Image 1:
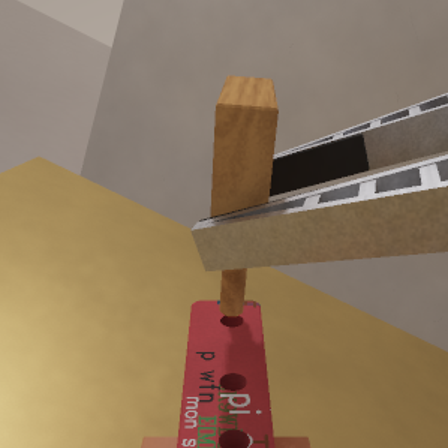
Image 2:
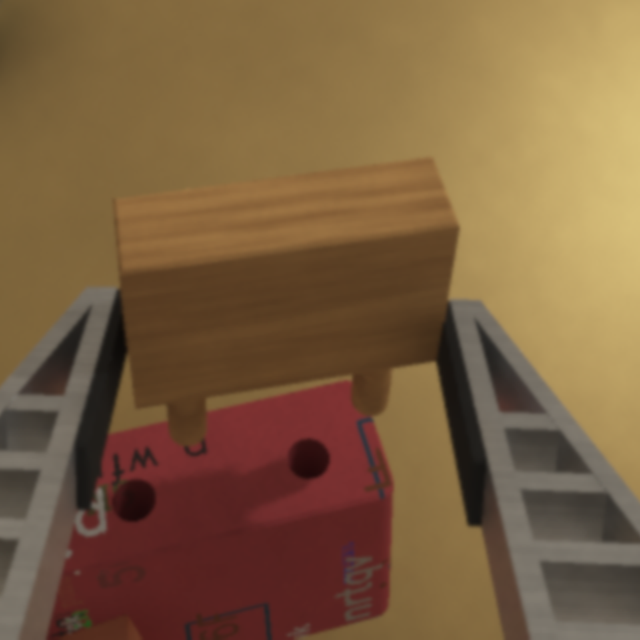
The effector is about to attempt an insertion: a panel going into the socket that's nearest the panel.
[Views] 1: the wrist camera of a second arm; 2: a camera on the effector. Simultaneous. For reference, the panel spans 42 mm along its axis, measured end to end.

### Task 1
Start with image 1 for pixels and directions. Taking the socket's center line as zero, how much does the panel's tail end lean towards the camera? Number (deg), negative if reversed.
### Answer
-2

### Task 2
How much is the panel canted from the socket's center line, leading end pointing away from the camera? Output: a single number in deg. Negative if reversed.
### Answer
-2
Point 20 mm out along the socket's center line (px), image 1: (233, 273)
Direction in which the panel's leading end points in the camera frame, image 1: [-0.06, 0.83, 0.56]
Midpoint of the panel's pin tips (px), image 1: (233, 286)
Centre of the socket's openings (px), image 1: (232, 348)
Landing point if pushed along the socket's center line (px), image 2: (282, 465)
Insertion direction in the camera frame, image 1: [0.00, 0.81, 0.59]
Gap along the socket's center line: 12.0 mm
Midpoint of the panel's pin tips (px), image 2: (279, 415)
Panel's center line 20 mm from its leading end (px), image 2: (281, 328)

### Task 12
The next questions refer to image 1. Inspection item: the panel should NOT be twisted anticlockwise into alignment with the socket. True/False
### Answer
False

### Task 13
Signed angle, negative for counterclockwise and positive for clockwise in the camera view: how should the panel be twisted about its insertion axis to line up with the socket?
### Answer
-3°

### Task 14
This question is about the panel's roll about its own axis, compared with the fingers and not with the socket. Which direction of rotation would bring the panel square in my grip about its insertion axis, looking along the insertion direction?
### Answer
Clockwise

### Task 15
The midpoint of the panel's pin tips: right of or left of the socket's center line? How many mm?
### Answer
0.0 mm
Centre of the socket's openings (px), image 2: (222, 479)

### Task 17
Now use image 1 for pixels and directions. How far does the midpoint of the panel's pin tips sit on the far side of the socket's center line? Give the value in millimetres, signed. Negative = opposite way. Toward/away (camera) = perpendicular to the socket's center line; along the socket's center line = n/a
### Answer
+8.6

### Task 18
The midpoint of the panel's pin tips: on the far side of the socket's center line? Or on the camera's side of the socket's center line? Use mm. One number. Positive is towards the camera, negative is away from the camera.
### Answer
-8.6

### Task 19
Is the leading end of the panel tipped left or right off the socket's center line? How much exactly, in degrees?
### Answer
4 degrees left

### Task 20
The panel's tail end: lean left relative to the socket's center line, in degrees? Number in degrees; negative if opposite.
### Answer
-4
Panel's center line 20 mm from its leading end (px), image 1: (239, 204)
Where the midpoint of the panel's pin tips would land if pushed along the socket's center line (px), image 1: (232, 328)
